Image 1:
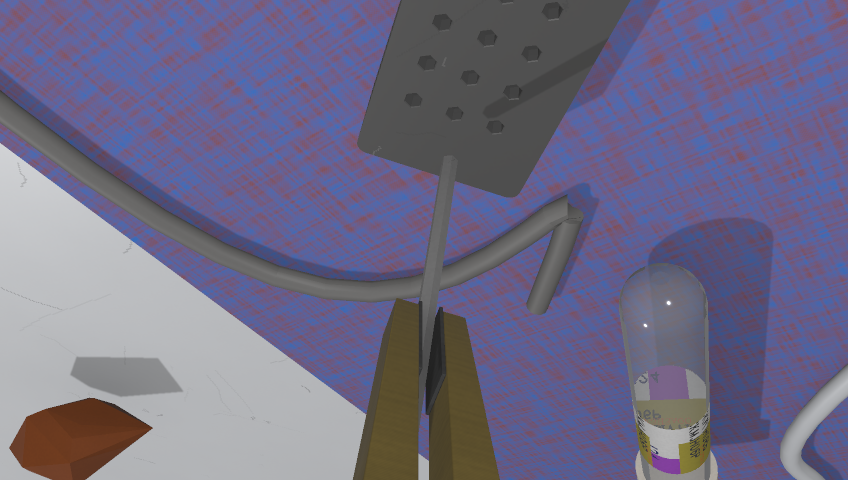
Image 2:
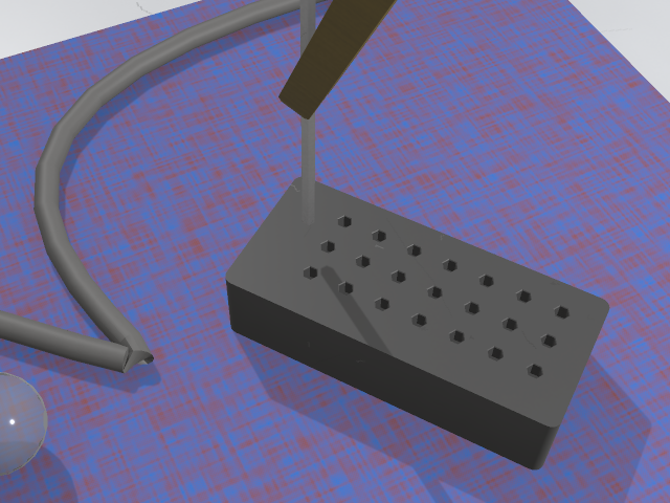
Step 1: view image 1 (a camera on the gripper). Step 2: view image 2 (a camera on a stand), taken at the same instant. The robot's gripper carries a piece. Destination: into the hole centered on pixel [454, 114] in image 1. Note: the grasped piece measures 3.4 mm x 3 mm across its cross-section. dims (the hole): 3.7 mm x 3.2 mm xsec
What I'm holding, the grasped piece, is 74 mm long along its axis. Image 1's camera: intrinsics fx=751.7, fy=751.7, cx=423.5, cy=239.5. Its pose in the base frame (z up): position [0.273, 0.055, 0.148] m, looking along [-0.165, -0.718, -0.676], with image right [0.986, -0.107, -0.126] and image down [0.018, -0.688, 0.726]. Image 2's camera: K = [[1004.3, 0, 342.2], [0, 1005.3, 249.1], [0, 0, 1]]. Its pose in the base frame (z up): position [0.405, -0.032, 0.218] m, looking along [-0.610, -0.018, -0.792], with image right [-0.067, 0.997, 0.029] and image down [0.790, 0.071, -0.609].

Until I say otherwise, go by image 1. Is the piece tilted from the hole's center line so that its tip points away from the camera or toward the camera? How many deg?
0 degrees
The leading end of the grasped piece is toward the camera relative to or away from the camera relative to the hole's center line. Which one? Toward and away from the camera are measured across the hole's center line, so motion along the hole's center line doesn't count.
away
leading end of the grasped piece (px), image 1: (449, 160)
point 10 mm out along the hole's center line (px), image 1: (449, 144)
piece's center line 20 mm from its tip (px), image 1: (439, 230)
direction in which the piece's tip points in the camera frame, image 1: [0.12, -0.73, 0.67]
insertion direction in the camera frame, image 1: [0.13, -0.73, 0.68]
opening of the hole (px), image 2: (327, 246)
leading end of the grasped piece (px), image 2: (308, 220)
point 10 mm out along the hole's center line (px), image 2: (328, 221)
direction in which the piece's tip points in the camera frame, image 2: [-0.03, 0.61, 0.79]
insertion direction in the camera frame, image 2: [-0.03, 0.61, 0.79]
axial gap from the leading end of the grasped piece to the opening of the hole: 9 mm
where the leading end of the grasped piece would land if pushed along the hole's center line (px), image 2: (308, 243)
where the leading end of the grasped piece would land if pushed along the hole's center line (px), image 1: (454, 132)
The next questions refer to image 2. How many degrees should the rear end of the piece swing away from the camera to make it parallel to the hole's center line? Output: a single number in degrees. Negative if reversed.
0
